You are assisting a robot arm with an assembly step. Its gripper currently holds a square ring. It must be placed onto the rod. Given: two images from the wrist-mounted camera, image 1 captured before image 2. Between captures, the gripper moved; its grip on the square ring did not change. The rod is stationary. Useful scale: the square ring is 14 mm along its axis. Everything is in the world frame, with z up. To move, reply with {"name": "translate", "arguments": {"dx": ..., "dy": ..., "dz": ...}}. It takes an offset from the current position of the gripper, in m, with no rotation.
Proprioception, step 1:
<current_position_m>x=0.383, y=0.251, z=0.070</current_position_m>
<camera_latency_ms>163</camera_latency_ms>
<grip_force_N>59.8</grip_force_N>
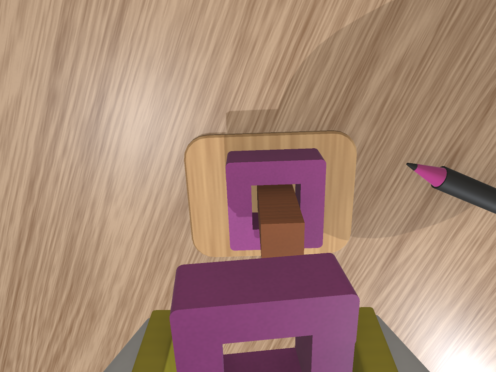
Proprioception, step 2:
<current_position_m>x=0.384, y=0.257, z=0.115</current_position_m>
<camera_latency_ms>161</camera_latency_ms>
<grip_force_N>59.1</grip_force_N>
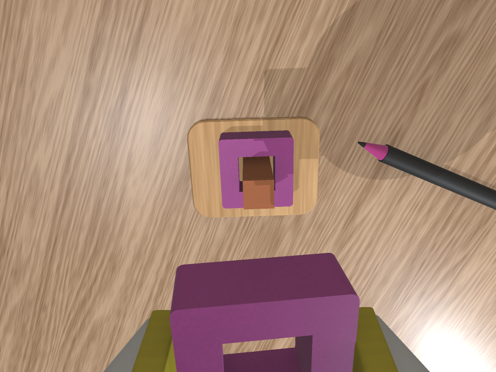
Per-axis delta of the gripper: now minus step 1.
x=0.001, y=0.006, z=0.045
